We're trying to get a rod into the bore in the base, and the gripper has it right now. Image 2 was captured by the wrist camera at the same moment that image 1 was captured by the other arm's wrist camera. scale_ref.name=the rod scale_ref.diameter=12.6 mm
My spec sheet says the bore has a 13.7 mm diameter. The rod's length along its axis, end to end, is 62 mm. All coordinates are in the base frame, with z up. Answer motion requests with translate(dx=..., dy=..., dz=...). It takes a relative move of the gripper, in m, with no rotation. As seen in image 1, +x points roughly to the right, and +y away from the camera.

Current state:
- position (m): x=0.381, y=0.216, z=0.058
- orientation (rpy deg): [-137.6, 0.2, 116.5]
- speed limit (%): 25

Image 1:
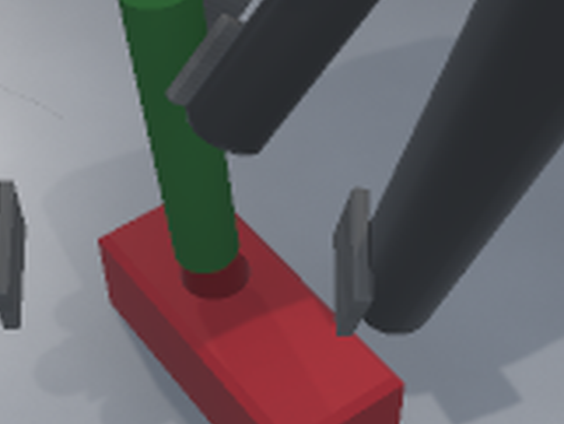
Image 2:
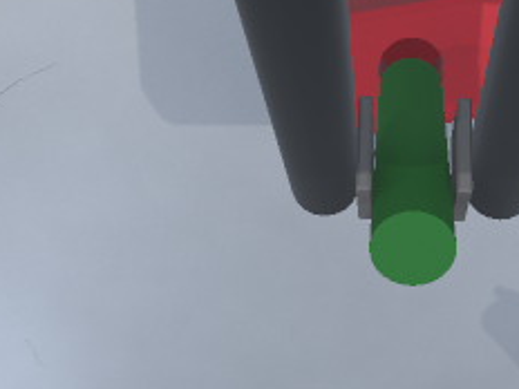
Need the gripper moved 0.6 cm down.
translate(dx=0.000, dy=0.000, dz=-0.006)
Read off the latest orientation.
[-137.6, 0.2, 116.5]
